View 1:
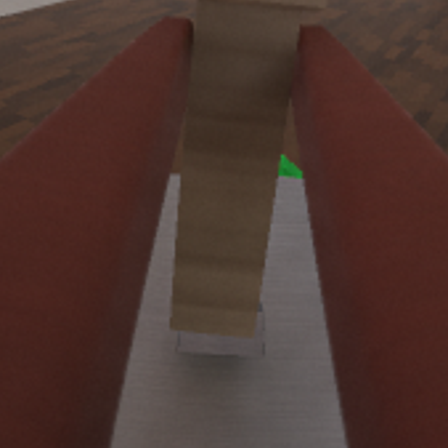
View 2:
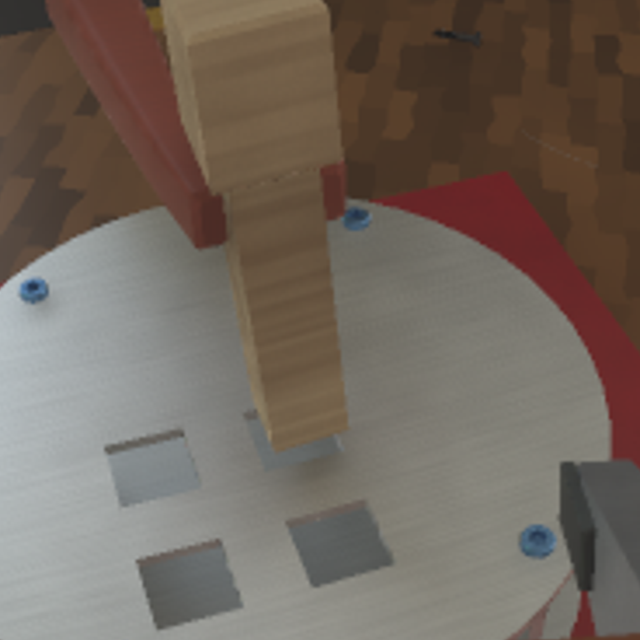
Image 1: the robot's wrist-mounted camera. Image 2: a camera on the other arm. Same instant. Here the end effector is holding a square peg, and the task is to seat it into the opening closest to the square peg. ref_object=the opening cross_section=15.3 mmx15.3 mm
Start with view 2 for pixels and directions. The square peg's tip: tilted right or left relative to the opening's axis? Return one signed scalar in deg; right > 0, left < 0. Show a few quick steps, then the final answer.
Tip at [300, 414]
50 mm back along its center line: [268, 205]
If it were straight, that would be at [289, 201]
The difference has a component of 21.3 px left
At about 6.3 px/mm, that's 21.3 / 6.3 = 3.4 mm
Its rear end leans asin(3.4 / 50) = 4° that way, so its tip points right
Answer: 4

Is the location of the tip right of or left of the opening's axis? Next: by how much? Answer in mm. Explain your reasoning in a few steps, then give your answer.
Tip at [300, 414], opening at [292, 431]
Gap along the axis ≈ 4.5 mm
Pushed straight in, it lands at [300, 430]
Its miss has a component of 8.4 px right
Scale that way ≈ 5.33 px/mm
Offset = 8.4 / 5.33 = 1.6 mm
Answer: Right, 1.6 mm
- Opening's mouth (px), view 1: [221, 326]
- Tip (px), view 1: [213, 308]
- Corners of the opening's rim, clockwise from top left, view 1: [183, 298], [262, 302], [264, 356], [176, 351]
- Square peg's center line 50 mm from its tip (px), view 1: [241, 62]
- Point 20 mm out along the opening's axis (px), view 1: [223, 245]
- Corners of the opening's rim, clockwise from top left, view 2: [242, 412], [318, 393], [344, 450], [265, 471]
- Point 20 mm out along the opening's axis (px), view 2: [288, 356]
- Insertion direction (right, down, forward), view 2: [-0.02, 0.80, 0.60]
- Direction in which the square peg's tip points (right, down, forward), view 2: [0.05, 0.79, 0.62]
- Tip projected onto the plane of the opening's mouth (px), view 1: [213, 325]
